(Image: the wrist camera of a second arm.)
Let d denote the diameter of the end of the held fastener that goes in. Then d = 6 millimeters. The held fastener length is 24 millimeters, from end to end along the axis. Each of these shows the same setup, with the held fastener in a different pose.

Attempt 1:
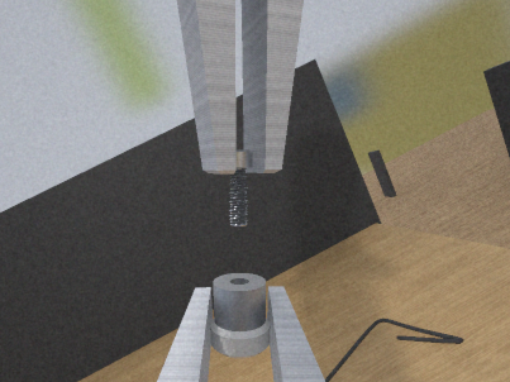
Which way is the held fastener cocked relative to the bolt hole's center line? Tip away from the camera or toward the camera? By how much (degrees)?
0 deg

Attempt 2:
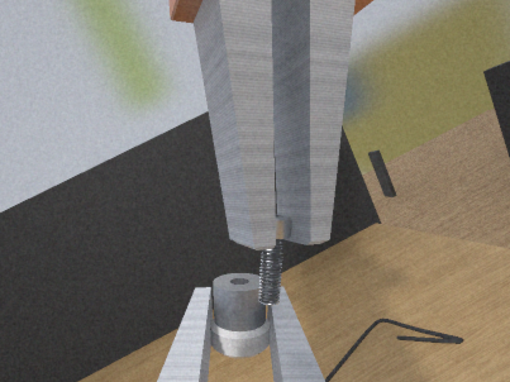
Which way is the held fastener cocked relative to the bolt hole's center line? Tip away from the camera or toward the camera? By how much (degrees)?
2 deg toward

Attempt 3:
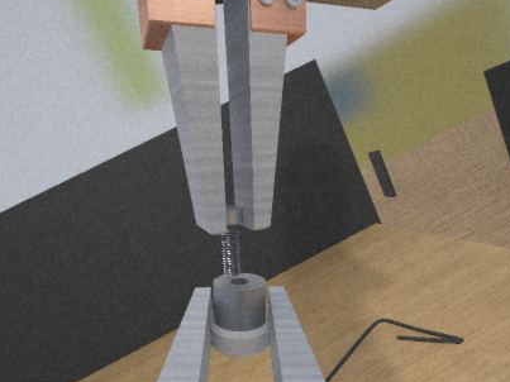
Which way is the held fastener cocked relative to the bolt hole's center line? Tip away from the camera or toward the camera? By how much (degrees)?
1 deg away

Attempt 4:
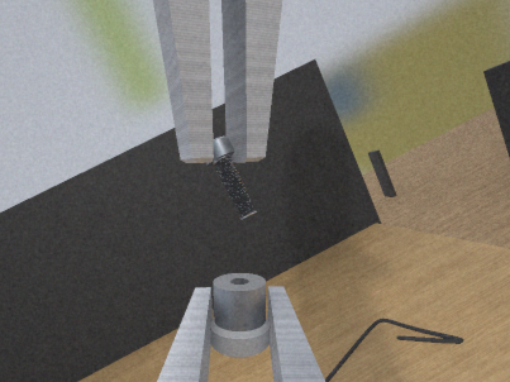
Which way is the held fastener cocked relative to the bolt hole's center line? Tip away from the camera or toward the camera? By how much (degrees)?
8 deg toward

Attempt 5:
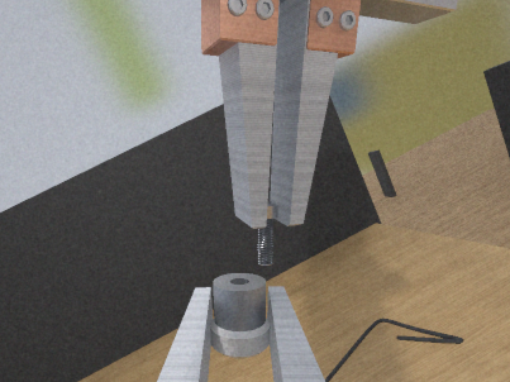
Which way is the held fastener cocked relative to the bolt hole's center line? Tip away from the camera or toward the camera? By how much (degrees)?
0 deg

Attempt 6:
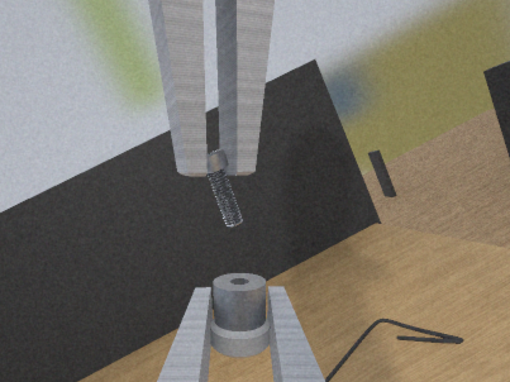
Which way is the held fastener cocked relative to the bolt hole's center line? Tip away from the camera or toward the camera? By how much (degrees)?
6 deg away
